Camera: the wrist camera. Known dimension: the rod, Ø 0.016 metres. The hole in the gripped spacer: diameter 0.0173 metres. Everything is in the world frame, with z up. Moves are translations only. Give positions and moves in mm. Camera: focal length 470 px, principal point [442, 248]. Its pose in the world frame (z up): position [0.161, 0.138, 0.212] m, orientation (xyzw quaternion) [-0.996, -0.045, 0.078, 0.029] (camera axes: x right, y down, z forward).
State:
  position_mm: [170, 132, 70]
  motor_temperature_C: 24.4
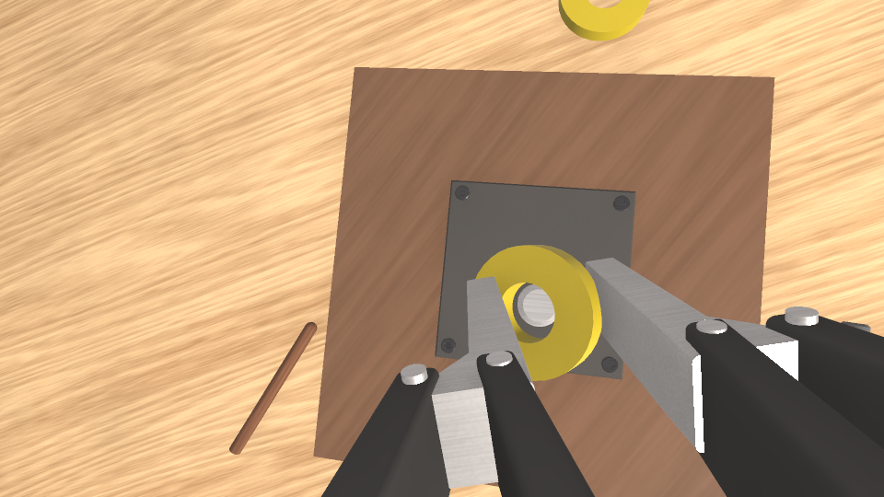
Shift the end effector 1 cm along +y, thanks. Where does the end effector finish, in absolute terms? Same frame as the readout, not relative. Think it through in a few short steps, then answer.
Now at [170, 132, 70]
Move by [0, 10, 0]
x: 170 + 0 = 170
y: 132 + 10 = 142
z: 70 + 0 = 70
Answer: [170, 142, 70]
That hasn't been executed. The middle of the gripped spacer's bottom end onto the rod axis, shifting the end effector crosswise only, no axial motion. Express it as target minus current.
[2, -1, 0]
